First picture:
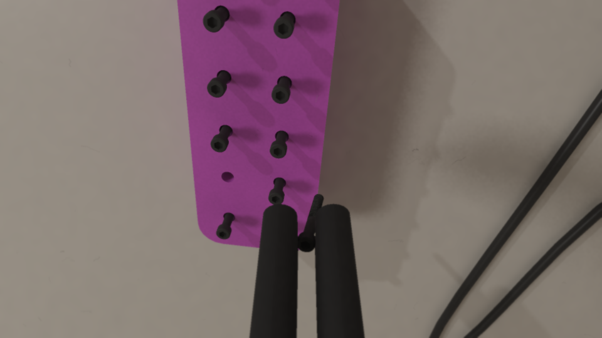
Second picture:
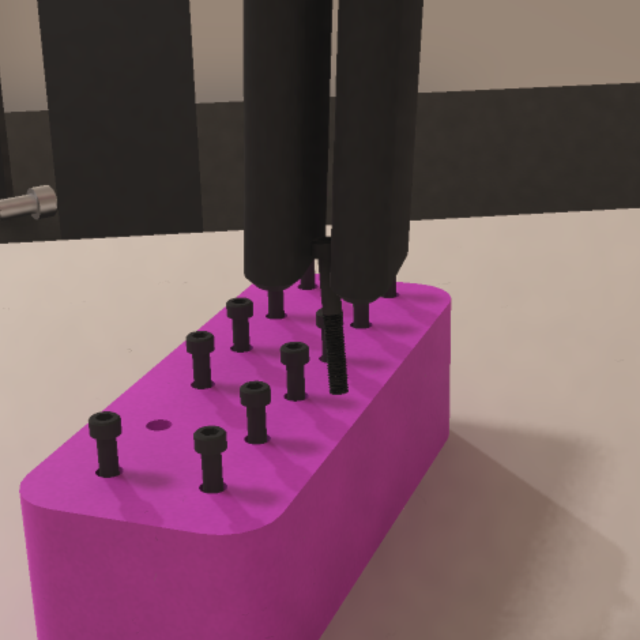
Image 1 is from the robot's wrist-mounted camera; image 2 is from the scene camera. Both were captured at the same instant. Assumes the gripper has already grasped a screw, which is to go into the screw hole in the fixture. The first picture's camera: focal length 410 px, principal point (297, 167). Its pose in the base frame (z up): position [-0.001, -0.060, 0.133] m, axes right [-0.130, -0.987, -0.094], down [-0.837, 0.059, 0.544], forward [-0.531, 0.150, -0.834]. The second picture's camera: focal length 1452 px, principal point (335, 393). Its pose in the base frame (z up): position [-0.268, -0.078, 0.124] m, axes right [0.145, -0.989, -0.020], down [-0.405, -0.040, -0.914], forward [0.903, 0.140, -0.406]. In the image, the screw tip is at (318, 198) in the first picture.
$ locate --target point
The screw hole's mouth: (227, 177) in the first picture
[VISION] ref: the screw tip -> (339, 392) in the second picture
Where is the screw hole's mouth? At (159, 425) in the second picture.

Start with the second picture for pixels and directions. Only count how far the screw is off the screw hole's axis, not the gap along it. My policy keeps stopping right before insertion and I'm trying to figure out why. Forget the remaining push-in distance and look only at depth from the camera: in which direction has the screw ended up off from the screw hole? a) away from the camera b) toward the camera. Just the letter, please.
b
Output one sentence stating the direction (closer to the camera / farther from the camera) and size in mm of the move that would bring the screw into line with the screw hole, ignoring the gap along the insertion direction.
Move it 9.9 mm farther from the camera.
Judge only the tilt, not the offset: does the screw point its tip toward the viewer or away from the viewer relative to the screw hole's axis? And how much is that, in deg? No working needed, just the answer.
toward, 8.1 degrees
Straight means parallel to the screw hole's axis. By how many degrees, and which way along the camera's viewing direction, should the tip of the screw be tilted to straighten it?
8.1° away from the camera
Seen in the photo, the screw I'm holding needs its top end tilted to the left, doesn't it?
No
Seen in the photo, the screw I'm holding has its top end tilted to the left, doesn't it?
Yes
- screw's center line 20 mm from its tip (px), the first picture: (307, 238)
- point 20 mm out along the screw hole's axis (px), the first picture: (210, 217)
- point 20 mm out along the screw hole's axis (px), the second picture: (149, 304)
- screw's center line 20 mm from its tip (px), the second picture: (327, 259)
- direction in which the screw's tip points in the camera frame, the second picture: [0.08, 0.96, 0.28]
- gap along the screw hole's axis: 8.5 mm
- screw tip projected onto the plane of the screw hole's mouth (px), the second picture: (340, 443)
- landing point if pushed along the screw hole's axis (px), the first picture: (320, 181)
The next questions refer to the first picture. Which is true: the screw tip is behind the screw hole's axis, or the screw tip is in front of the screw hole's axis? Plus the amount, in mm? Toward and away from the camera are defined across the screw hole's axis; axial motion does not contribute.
in front, 7.0 mm
